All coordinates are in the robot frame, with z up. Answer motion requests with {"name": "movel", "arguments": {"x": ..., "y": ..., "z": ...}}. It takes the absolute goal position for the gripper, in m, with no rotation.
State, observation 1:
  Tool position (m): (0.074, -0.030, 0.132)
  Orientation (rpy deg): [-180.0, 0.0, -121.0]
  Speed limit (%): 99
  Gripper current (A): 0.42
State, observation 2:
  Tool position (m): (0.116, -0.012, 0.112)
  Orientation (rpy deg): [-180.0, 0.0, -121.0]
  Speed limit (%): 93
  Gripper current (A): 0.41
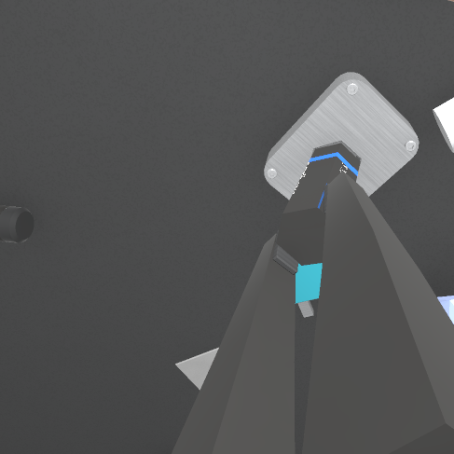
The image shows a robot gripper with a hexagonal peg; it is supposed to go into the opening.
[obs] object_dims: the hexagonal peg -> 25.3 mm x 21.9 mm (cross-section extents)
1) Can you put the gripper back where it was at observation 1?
{"name": "movel", "arguments": {"x": 0.074, "y": -0.030, "z": 0.132}}
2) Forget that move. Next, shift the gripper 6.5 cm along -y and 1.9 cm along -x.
{"name": "movel", "arguments": {"x": 0.097, "y": -0.077, "z": 0.112}}
